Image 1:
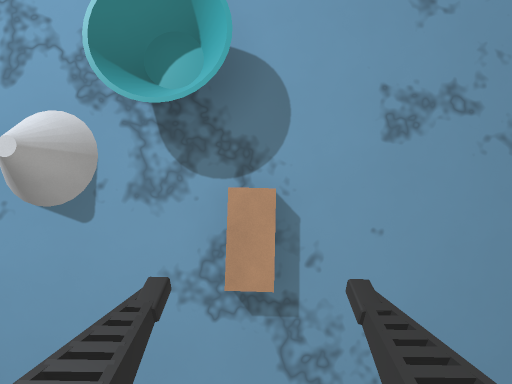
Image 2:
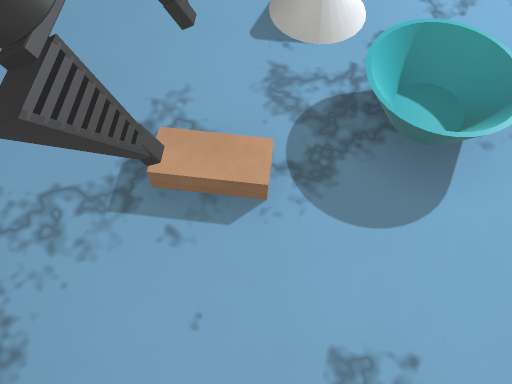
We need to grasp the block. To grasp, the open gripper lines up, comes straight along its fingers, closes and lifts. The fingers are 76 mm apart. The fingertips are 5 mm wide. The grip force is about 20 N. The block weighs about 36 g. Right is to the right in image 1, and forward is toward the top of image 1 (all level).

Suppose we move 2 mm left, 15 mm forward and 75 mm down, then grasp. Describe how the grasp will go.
It's held firmly, and lifts cleanly.

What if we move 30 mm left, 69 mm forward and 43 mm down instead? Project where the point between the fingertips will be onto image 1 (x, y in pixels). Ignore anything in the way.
(210, 151)

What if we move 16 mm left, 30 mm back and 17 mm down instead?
(226, 337)

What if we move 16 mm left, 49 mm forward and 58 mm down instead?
(234, 185)

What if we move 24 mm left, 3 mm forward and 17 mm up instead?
(192, 288)
